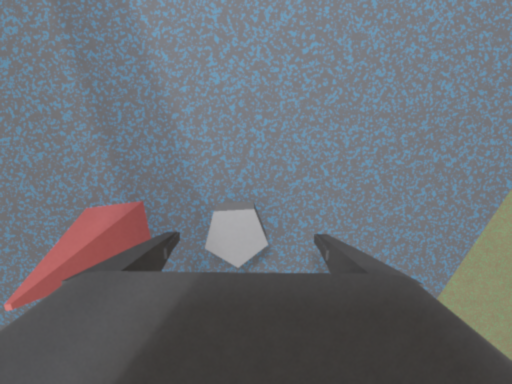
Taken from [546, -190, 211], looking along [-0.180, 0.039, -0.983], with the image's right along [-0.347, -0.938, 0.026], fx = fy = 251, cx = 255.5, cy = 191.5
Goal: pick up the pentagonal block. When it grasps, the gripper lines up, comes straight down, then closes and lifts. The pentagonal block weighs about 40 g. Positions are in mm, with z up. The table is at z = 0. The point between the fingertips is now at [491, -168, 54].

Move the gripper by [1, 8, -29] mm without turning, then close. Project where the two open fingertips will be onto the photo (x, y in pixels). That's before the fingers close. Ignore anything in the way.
[180, 225] and [293, 226]

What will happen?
It's held firmly, and lifts cleanly.
